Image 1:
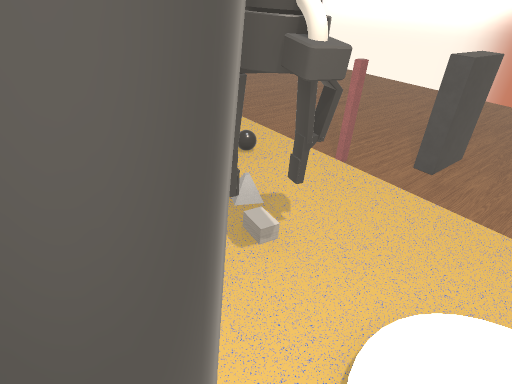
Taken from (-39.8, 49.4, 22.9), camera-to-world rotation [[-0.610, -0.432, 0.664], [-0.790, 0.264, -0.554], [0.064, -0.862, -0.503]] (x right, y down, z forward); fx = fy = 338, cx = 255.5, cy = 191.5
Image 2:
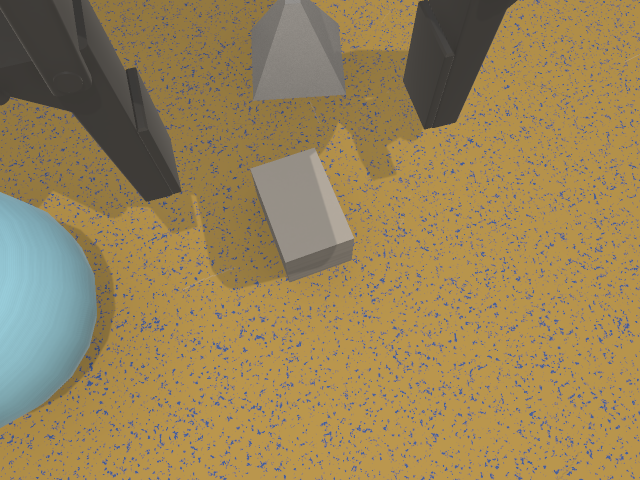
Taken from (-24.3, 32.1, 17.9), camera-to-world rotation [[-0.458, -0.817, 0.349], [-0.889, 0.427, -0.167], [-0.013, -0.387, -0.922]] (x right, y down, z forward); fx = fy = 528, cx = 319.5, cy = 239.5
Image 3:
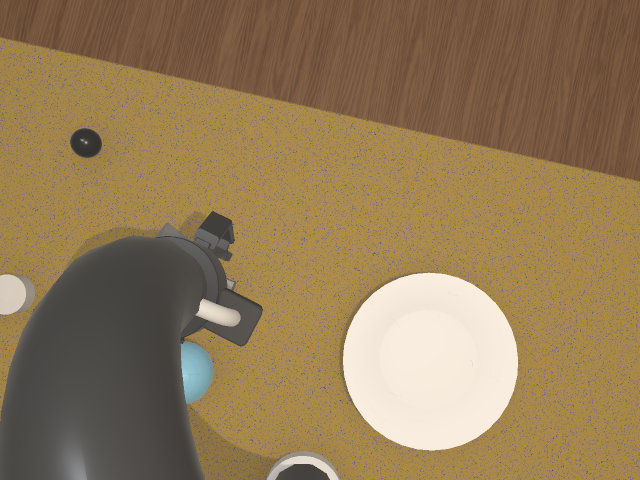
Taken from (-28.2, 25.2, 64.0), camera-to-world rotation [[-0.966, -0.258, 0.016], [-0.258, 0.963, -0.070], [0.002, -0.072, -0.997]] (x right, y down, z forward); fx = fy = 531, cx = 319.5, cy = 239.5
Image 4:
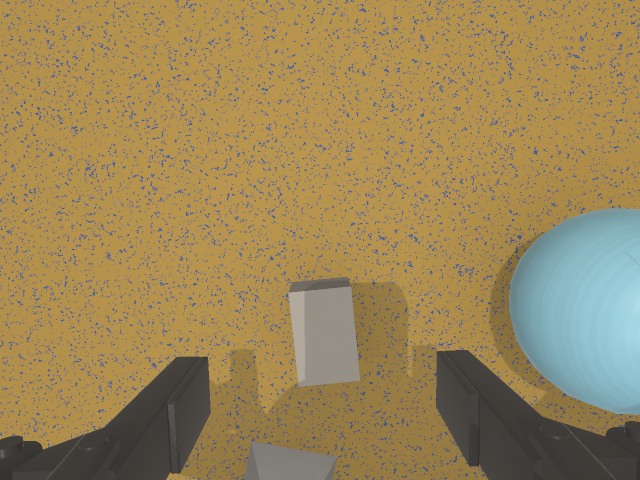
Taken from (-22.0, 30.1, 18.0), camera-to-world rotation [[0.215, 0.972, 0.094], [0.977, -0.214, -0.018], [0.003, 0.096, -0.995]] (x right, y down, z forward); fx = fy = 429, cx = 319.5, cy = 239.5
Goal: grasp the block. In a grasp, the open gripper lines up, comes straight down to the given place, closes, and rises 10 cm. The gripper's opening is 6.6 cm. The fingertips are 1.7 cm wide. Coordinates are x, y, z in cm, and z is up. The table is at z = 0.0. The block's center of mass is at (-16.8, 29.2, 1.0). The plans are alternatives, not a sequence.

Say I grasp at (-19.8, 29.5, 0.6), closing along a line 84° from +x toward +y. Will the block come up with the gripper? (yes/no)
no

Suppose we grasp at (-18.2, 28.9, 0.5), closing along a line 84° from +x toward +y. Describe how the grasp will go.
It's held firmly, and lifts cleanly.

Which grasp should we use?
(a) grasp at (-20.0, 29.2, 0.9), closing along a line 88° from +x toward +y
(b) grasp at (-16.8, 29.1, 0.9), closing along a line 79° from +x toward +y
(b)

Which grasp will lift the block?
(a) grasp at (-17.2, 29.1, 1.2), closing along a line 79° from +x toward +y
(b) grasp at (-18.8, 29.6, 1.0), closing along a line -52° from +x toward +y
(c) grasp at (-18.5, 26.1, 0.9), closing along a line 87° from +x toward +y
(a)

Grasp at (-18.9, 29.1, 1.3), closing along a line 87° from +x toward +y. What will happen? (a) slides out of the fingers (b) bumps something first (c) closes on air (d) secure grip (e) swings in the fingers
d

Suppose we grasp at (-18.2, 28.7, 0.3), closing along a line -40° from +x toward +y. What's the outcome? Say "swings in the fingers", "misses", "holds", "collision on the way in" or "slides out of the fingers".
slides out of the fingers

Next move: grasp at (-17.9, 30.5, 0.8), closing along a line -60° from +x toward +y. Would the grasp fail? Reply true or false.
true

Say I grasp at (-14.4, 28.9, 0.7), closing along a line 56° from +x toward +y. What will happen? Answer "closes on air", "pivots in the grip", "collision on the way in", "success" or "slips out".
slips out
